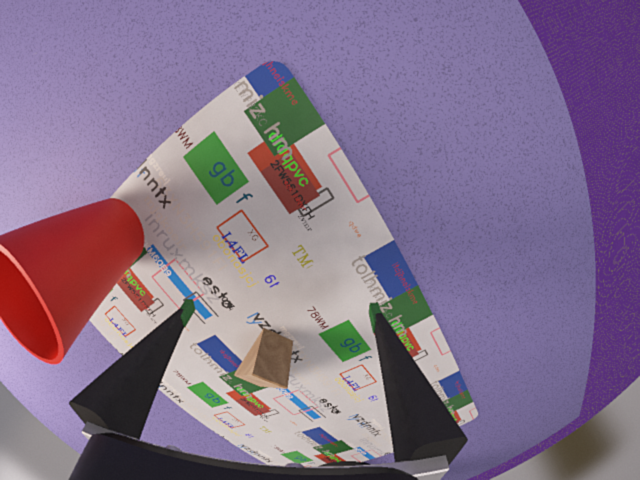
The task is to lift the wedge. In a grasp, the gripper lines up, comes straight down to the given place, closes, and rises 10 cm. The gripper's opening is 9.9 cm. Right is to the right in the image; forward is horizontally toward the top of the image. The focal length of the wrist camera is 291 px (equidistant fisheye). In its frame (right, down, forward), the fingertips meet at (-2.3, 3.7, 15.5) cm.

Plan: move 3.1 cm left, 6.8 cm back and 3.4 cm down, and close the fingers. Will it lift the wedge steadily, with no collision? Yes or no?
Yes

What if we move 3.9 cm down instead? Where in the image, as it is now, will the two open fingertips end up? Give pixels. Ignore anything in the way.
(215, 272) and (360, 273)

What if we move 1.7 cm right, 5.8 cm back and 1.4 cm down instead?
(242, 359) and (382, 360)

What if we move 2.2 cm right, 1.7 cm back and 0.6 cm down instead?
(237, 323) and (401, 323)

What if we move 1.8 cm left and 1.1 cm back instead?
(172, 316) and (334, 323)

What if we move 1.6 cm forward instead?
(189, 281) and (371, 283)

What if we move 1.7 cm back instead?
(200, 326) and (366, 330)

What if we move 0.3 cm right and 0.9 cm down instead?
(204, 295) and (371, 298)

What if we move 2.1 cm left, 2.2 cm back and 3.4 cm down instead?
(192, 300) and (329, 305)
